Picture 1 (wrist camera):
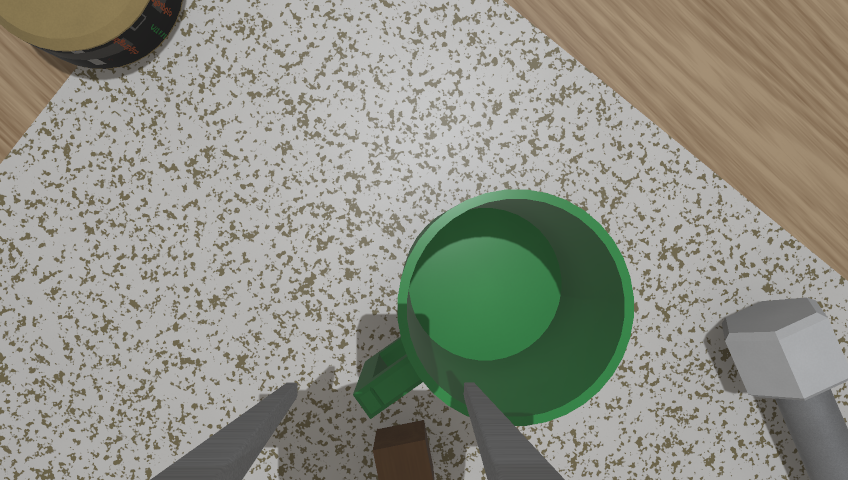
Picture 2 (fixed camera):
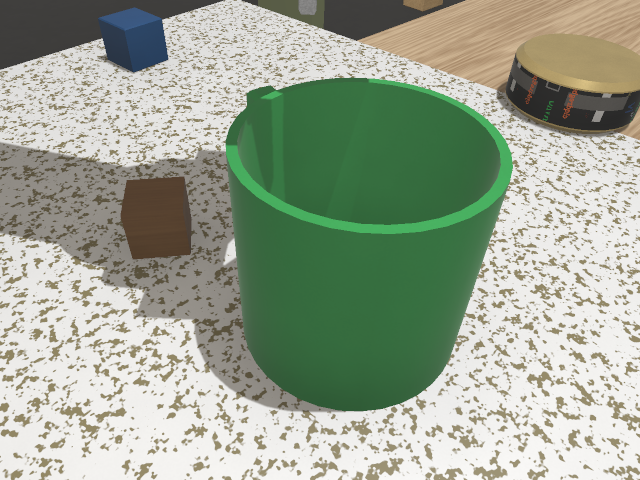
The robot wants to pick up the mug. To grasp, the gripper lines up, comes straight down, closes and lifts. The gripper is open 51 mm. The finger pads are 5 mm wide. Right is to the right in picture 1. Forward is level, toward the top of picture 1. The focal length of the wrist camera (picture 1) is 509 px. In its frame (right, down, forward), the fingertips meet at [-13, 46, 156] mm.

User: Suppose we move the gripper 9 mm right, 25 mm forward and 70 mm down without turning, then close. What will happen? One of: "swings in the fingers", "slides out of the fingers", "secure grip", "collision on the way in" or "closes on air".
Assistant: secure grip
